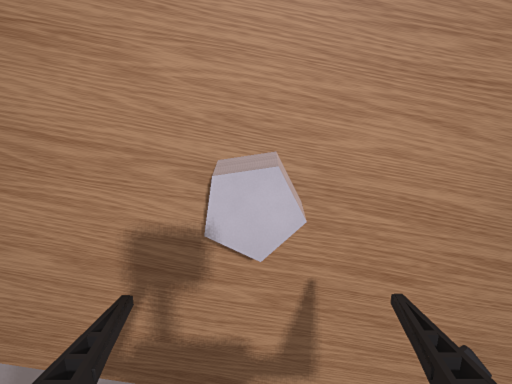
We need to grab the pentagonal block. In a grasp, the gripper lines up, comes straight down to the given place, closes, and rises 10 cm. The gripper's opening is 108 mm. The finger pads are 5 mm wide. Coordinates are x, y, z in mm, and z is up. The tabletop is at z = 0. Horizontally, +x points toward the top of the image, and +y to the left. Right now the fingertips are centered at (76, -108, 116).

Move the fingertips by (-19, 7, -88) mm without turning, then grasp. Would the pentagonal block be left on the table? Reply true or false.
true

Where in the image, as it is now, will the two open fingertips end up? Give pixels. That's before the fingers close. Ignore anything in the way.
(165, 245) and (335, 244)

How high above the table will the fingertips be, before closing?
28 mm

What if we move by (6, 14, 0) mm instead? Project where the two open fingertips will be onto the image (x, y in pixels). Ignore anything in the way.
(98, 287) and (358, 285)

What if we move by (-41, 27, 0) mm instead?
(82, 376) and (320, 375)

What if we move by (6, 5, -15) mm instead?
(131, 269) and (371, 268)

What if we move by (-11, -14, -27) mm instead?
(178, 287) and (399, 286)
